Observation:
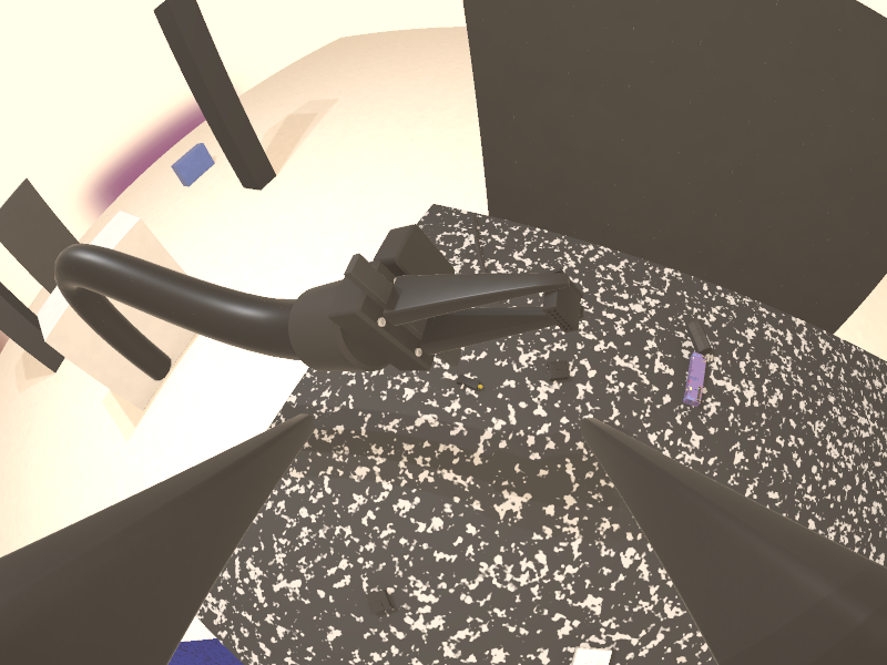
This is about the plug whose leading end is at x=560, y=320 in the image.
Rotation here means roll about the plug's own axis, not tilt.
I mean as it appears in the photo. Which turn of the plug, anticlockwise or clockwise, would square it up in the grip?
Clockwise

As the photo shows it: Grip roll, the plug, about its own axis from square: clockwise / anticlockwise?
Anticlockwise
